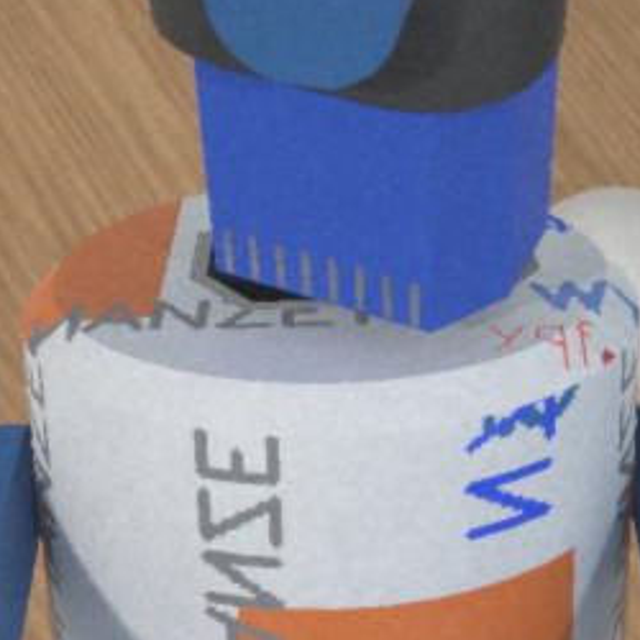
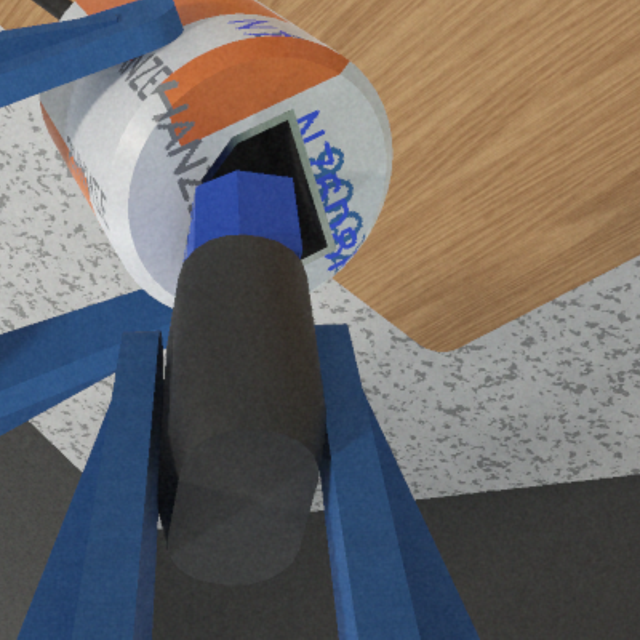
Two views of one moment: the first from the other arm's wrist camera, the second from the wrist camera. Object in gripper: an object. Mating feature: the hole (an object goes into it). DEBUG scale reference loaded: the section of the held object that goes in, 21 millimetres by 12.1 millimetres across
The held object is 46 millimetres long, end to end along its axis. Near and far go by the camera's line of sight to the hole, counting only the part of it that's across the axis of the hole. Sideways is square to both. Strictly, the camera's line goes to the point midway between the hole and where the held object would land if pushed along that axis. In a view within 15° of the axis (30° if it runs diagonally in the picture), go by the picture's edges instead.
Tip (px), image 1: (361, 244)
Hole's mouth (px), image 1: (364, 264)
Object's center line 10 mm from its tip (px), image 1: (357, 120)
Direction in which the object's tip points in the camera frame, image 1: [0.02, 0.77, 0.64]
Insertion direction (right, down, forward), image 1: [0.02, 0.95, 0.33]
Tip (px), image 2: (232, 238)
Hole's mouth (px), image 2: (268, 205)
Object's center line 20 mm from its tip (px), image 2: (236, 334)
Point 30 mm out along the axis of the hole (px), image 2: (370, 314)
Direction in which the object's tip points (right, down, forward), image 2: [-0.05, -0.48, 0.87]
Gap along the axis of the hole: 4.1 mm
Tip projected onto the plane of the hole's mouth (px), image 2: (222, 225)
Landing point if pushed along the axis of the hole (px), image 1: (362, 303)
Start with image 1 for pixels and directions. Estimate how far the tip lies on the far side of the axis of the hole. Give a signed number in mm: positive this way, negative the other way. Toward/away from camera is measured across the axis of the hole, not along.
-7.0
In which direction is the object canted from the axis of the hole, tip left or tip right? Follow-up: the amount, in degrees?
1° right
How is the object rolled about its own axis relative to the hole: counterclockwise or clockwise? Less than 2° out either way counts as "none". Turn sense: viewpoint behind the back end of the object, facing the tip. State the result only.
Clockwise
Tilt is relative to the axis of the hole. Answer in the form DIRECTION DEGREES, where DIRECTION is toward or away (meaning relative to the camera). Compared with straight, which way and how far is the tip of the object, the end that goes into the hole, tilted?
away 20
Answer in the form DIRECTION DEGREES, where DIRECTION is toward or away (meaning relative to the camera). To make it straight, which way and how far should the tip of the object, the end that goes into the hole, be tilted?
toward 20
